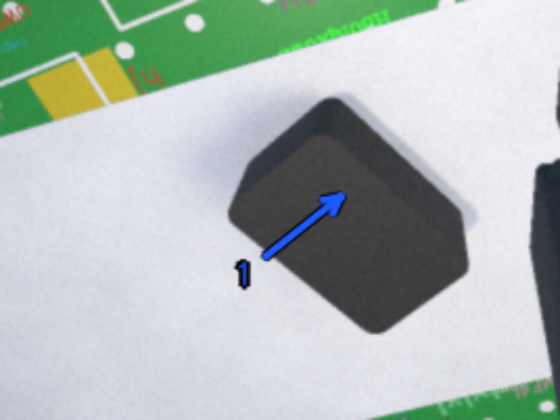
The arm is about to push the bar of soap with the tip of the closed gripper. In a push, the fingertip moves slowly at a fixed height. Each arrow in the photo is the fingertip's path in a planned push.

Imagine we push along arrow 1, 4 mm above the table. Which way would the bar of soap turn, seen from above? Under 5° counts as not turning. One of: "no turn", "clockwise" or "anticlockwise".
clockwise
